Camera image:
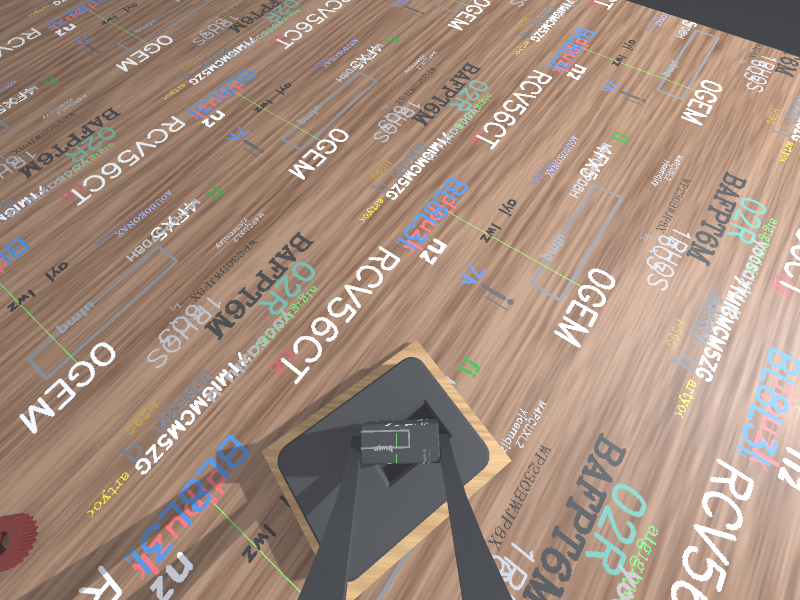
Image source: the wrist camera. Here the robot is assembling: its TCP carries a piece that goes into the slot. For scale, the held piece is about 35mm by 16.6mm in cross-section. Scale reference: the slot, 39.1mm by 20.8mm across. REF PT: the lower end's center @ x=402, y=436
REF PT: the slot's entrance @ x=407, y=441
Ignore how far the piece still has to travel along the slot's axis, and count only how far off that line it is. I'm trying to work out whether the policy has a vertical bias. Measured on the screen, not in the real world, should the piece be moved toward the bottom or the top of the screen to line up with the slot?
Bottom

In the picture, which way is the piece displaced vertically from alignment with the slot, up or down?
Up

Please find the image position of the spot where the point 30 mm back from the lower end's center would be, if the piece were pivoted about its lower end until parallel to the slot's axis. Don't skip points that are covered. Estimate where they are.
x=401, y=434

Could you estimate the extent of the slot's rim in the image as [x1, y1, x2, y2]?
[367, 403, 447, 483]

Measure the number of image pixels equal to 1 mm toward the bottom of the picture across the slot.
2.0

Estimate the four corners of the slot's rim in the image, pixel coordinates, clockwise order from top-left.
x=367, y=448, x=424, y=403, x=447, y=435, x=389, y=483

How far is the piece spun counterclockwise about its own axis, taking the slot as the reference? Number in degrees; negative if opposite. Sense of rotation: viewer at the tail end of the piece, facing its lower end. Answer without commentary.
-34.8

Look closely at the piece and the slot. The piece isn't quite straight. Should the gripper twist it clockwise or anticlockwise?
anticlockwise

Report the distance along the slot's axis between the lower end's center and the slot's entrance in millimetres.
Can't tell exactly from nearly end-on: about 0 to 17 mm. A side view would help.

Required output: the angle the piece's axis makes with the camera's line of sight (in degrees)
5.6 degrees

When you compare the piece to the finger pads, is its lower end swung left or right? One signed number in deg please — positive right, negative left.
+3.1

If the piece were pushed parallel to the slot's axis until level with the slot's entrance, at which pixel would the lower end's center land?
x=403, y=436

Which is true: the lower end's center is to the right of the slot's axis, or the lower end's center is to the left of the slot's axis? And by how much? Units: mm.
left, 2.4 mm

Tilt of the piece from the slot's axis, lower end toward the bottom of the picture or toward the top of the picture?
up

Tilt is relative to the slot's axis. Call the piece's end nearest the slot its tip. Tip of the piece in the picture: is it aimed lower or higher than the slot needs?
higher

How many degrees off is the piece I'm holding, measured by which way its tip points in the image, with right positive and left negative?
1.5°
